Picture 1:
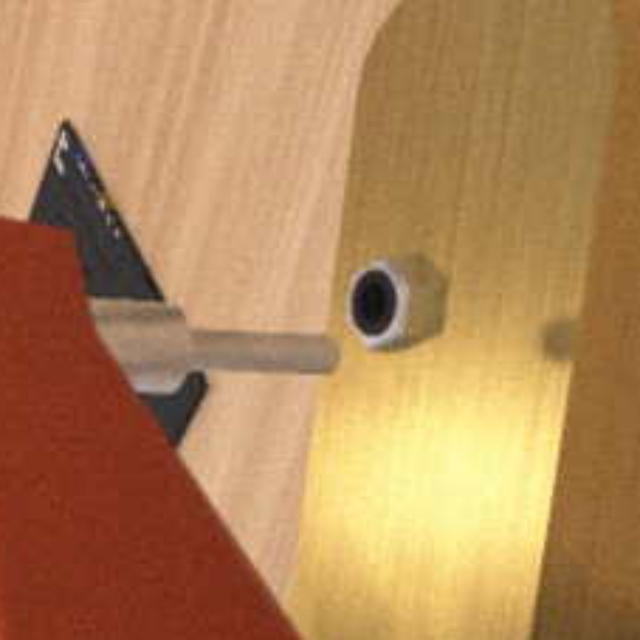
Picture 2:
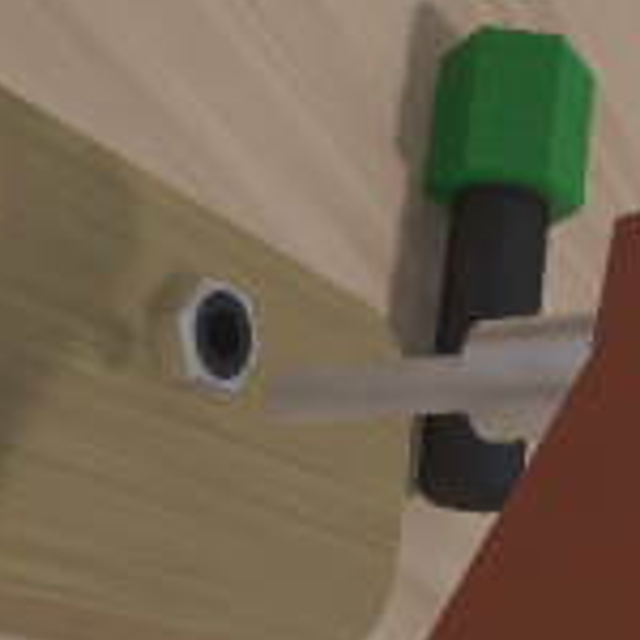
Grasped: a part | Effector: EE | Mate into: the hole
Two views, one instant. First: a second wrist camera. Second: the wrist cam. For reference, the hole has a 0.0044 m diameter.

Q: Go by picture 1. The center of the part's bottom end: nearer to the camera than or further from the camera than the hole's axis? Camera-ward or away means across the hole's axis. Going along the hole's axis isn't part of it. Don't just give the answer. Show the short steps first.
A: Picture 1: tip at (332, 355), hole at (373, 303)
Picture 2: tip at (277, 397), hole at (223, 335)
Let g be the gap along the axis, d the offset away from picture 1's camera, and s the offset downward in picture 1
s ≈ 5.6 mm
In picture 1 it looks 3.5 mm out along the axis: 0.78 g + 0.62 d - 0.02 s = 3.5
In picture 2 it looks 5.0 mm across the axis (down is positive): -0.97 d - 0.24 s = 5.0
Solving: g = 9.8 mm, d = -6.5 mm
Answer: nearer

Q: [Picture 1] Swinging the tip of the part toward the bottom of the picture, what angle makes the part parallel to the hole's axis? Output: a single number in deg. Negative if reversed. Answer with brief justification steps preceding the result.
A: Tip at (332, 355)
20 mm back along its center line: (149, 347)
If it were straight, that would be at (149, 347)
The difference has a component of 0.1 px toward the bottom of the picture
At about 10.65 px/mm, that's 0.1 / 10.65 = 0.0 mm
Its rear end leans asin(0.0 / 20) = 0° that way
Answer: 0

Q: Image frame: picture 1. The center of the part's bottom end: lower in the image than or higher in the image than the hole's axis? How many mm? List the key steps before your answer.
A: Tip at (332, 355), hole at (373, 303)
Gap along the axis ≈ 9.7 mm
Pushed straight in, it lands at (414, 359)
Its miss has a component of 53.5 px toward the bottom of the picture
Scale that way ≈ 9.61 px/mm
Offset = 53.5 / 9.61 = 5.6 mm
Answer: lower, 5.6 mm

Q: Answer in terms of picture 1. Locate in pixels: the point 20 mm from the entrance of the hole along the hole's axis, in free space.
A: (207, 293)

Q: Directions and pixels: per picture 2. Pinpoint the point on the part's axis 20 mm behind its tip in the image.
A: (515, 379)

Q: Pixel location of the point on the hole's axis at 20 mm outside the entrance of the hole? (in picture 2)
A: (437, 314)

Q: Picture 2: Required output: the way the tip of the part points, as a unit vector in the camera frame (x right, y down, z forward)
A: [-0.92, 0.09, 0.38]

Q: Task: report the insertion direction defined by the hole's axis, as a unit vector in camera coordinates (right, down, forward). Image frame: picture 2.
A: [-0.92, 0.09, 0.38]

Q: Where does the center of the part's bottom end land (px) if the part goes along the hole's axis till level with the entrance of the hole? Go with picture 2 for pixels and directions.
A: (172, 404)
